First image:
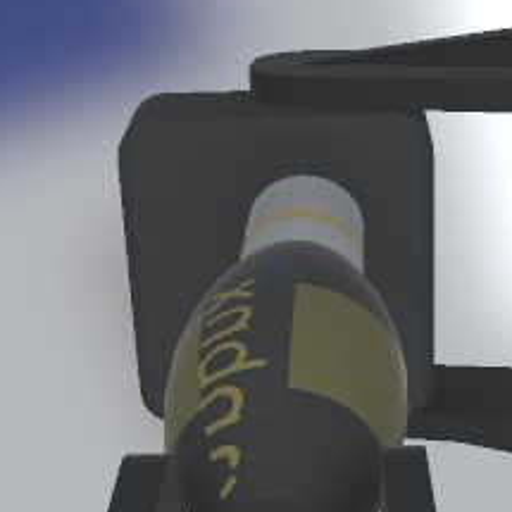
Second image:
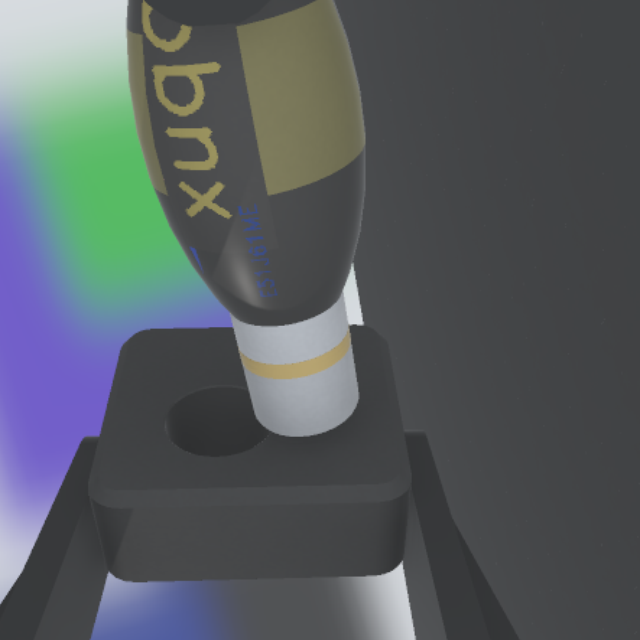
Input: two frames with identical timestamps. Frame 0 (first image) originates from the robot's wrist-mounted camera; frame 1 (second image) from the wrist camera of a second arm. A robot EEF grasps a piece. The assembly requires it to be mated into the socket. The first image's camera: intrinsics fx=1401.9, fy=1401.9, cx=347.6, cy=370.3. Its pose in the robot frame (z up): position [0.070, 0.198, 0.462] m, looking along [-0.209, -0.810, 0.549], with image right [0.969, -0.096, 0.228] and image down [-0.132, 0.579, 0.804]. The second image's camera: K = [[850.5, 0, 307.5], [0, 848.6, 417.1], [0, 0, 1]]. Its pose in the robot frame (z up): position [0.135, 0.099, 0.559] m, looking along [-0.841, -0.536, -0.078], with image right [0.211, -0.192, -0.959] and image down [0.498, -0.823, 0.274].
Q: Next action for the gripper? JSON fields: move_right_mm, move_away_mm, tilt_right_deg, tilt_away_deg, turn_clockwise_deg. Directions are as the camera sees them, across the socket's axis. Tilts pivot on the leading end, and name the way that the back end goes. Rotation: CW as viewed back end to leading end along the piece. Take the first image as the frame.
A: {"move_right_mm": 1.9, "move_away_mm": 12.9, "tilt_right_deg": 2, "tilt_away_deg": -9, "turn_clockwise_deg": 0}
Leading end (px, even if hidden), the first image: (306, 225)
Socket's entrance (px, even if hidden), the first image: (318, 310)
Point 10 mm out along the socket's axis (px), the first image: (317, 338)
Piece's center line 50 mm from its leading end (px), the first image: (282, 446)
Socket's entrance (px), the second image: (219, 418)
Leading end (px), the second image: (307, 404)
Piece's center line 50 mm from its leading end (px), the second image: (237, 55)
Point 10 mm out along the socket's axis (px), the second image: (214, 364)
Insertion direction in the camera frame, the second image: [0.00, 0.77, 0.64]
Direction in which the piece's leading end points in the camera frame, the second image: [0.16, 0.79, 0.60]
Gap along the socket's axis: 1 mm
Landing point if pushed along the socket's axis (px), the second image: (307, 411)
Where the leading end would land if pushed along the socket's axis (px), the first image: (306, 222)
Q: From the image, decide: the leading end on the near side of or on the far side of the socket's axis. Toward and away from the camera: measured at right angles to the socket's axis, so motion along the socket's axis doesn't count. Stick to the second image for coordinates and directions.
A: Far side
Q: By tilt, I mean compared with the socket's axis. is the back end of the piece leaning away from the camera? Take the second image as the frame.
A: yes
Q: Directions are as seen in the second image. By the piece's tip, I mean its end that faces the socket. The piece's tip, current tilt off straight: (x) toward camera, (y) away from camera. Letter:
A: x
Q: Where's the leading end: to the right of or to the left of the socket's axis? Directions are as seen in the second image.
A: Right
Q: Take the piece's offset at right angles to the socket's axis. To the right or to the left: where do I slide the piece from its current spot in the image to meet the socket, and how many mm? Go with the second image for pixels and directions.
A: To the left, 13 mm
